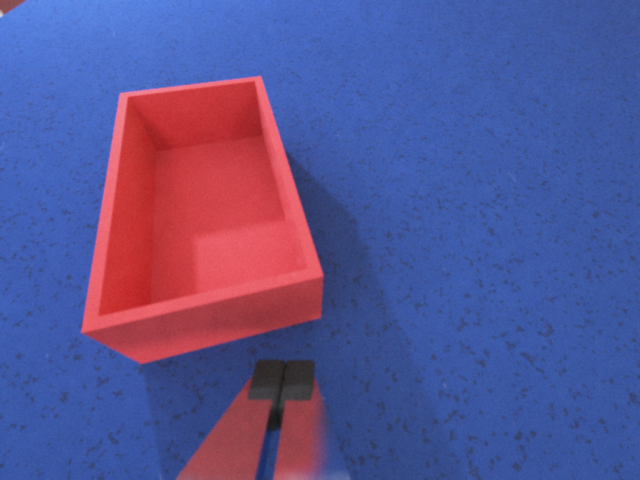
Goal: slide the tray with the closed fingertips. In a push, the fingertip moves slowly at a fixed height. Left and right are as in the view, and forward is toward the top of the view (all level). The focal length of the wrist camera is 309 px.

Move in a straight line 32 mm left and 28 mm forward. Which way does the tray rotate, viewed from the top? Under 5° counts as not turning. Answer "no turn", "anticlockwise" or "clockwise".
clockwise
